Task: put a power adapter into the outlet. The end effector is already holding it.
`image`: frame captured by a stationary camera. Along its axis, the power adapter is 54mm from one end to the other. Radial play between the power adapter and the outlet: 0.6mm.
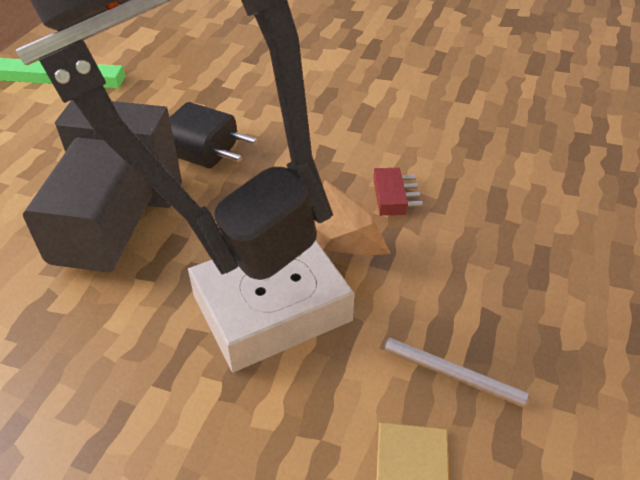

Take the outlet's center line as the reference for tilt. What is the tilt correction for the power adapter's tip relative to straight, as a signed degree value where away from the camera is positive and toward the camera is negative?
-11°
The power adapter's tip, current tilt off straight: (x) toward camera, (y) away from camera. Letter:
y
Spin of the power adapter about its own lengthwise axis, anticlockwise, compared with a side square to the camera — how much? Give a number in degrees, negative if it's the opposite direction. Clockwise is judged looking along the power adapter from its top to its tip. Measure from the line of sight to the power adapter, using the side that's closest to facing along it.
22
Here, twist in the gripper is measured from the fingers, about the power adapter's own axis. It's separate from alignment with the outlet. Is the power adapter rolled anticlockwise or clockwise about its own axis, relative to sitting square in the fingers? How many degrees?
11 degrees anticlockwise
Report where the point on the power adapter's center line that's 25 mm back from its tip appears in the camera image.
(273, 238)
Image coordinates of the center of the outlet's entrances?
(278, 284)
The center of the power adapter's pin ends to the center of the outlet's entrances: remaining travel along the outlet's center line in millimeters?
12 mm
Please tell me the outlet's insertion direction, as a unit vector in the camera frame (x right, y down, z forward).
[0.00, 0.69, 0.72]
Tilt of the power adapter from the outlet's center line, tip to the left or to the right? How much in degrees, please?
8 degrees right
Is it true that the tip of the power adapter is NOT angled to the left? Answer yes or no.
yes
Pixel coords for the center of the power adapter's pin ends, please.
(282, 265)
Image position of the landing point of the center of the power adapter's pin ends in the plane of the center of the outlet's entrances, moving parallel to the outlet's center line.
(283, 282)
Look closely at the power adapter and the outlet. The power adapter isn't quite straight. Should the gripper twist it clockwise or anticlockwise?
clockwise
